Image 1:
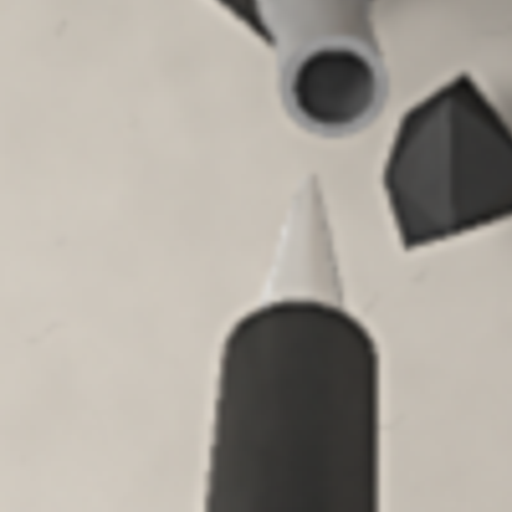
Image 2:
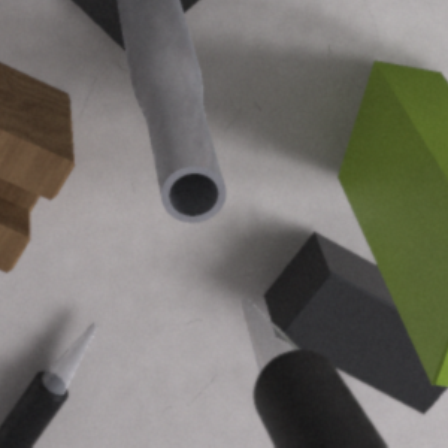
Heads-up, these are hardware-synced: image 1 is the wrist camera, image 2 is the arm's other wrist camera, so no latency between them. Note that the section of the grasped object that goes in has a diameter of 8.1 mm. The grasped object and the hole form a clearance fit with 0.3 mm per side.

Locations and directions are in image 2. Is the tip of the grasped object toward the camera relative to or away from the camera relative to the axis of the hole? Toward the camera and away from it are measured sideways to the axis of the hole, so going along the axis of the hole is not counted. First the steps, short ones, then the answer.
Image 2: leading end at (245, 303), hole at (193, 194)
Image 1: leading end at (309, 182), hole at (334, 86)
Let g be the gap along the axis, d the offset away from image 2's camera, and s the offset to the right in image 2
s ≈ 3.8 mm
In image 2 it looks 17.1 mm out along the axis: 0.54 g + 0.84 d - 0.01 s = 17.1
In image 1 it looks 7.8 mm out along the axis: 0.28 g - 0.95 d + 0.1 s = 7.8
Solving: g = 30.1 mm, d = 1.1 mm
=> away
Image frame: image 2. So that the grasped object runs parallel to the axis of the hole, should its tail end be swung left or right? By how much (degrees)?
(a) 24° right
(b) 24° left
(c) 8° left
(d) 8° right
c
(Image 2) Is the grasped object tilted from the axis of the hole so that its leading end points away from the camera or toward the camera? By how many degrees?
away, 10°
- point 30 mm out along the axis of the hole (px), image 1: (354, 179)
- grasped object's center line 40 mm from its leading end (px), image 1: (293, 491)
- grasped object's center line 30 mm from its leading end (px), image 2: (307, 409)
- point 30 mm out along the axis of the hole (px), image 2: (219, 303)
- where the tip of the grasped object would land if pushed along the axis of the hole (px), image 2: (216, 194)
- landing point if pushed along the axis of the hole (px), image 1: (296, 88)
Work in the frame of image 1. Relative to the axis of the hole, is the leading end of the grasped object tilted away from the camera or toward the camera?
toward
